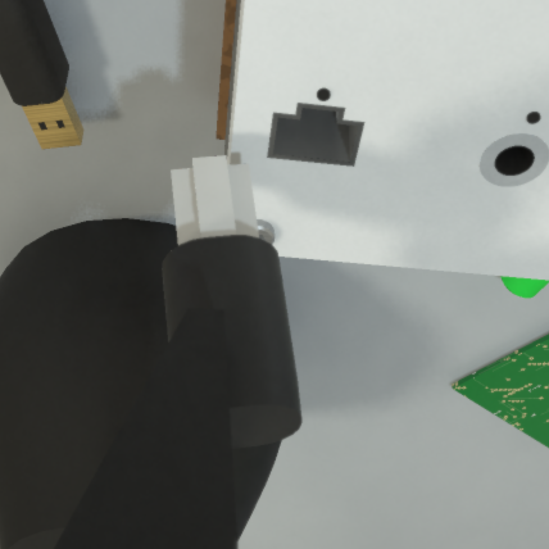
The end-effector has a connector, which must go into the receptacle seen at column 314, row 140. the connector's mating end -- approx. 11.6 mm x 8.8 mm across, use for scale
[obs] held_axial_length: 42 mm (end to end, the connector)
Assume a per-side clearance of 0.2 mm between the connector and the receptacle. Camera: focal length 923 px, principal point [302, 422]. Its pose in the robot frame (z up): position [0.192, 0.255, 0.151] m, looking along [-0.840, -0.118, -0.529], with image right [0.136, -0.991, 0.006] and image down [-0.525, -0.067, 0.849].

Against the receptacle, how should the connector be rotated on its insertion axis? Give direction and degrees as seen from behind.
Clockwise 6°
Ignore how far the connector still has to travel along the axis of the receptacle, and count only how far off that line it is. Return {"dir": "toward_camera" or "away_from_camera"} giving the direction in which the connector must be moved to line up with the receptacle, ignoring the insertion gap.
{"dir": "toward_camera"}
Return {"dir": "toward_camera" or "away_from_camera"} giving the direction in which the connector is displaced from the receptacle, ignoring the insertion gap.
{"dir": "away_from_camera"}
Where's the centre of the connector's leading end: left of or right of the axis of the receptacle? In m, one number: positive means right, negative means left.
-0.016
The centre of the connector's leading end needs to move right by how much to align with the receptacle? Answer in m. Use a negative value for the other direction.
+0.016
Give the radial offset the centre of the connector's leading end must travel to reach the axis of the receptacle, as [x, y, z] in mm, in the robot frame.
[5.4, -15.3, 0.0]
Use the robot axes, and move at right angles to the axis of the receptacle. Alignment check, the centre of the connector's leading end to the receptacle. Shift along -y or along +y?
-y
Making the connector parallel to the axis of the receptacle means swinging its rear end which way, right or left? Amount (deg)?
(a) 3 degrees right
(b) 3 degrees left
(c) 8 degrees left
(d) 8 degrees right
c
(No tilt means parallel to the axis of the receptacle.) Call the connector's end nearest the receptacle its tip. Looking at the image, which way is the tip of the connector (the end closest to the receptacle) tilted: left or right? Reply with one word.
left
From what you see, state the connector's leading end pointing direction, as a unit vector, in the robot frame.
[0.12, 0.15, -0.98]
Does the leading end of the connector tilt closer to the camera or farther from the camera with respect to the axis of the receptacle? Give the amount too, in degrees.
7 degrees closer
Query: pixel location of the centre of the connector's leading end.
[210, 179]
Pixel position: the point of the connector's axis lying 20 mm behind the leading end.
[224, 291]
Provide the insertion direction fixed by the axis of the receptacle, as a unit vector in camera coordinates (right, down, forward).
[-0.01, -0.85, 0.53]
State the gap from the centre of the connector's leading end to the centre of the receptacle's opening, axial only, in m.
0.005
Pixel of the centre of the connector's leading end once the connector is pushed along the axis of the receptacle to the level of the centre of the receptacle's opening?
[212, 157]
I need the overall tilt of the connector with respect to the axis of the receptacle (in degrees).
11
